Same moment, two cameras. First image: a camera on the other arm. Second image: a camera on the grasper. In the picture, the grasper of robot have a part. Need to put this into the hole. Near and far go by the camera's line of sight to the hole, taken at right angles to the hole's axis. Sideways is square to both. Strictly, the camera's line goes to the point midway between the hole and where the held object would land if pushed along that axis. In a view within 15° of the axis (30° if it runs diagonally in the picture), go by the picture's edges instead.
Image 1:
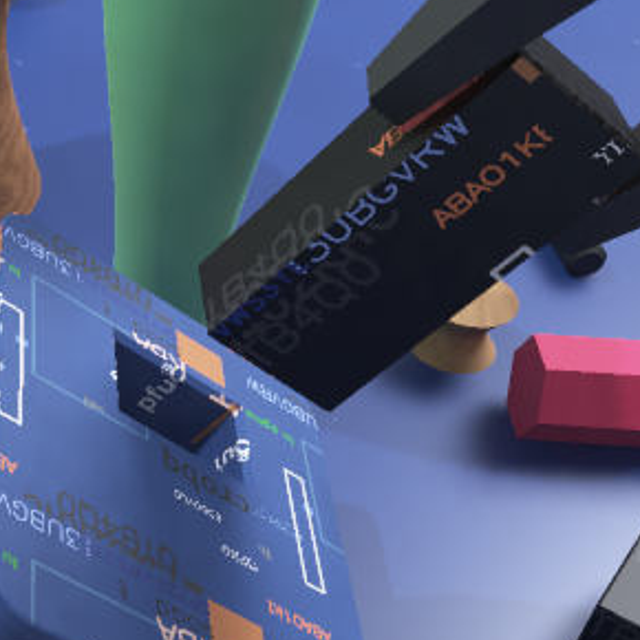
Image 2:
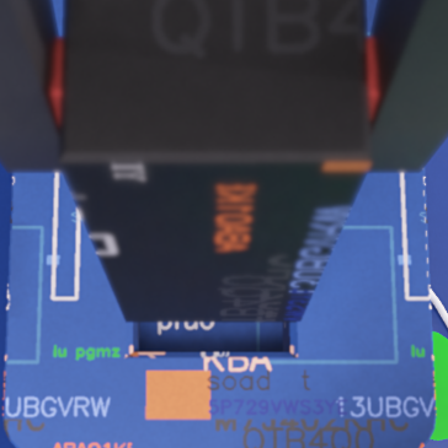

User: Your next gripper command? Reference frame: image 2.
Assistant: It's lined up and straight, so guide it straight in.
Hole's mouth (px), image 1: [183, 408]
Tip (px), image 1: [261, 340]
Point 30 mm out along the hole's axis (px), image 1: [303, 304]
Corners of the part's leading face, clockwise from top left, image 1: [199, 272], [309, 345], [324, 410], [208, 335]
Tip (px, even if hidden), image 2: [213, 268]
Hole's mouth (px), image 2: [211, 299]
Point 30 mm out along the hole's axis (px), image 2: [212, 249]
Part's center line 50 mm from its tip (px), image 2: [214, 131]
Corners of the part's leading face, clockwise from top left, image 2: [132, 218], [294, 218], [295, 318], [130, 319]
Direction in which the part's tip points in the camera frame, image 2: [0.01, 0.17, 0.99]
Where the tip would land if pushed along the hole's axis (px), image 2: [212, 299]
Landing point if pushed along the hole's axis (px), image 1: [183, 408]
